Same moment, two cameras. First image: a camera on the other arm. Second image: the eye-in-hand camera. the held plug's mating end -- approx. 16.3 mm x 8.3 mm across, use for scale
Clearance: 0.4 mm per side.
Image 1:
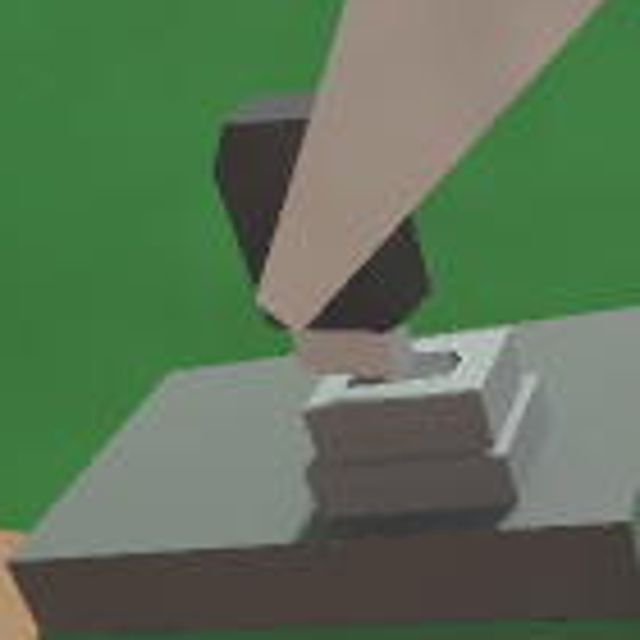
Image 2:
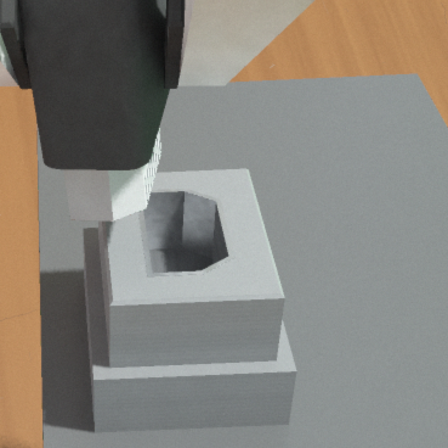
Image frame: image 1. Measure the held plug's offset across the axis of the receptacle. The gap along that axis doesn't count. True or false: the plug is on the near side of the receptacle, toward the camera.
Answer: True
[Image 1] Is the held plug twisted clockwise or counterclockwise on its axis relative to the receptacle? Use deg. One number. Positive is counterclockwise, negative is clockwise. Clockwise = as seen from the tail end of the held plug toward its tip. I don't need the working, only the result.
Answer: -14
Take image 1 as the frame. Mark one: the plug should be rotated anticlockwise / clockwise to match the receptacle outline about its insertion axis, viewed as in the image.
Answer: anticlockwise
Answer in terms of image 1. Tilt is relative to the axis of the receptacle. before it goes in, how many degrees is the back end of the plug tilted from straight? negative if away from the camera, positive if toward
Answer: +6°
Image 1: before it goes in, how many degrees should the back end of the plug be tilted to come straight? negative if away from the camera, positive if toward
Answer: -6°
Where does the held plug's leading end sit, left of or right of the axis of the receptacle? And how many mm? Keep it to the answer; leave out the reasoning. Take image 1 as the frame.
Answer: Left, 5 mm
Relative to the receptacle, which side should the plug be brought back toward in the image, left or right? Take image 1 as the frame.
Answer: Right
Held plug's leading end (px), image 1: [364, 360]
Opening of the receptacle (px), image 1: [405, 367]
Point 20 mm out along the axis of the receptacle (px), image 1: [368, 242]
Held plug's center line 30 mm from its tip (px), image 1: [303, 166]
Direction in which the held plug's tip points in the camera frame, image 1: [0.31, 0.78, 0.55]
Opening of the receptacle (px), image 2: [184, 229]
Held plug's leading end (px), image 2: [119, 181]
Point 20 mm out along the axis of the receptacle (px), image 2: [192, 70]
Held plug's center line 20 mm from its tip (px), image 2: [102, 18]
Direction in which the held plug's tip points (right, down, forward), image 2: [0.13, 0.68, 0.72]
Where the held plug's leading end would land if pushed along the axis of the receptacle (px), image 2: [119, 221]
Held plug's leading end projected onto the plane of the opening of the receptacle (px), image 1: [375, 394]
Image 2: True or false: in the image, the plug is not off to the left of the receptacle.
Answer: False
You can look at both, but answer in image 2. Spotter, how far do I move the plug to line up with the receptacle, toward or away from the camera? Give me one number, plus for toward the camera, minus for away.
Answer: +2 mm
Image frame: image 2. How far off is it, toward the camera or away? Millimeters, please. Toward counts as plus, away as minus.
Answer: -2 mm
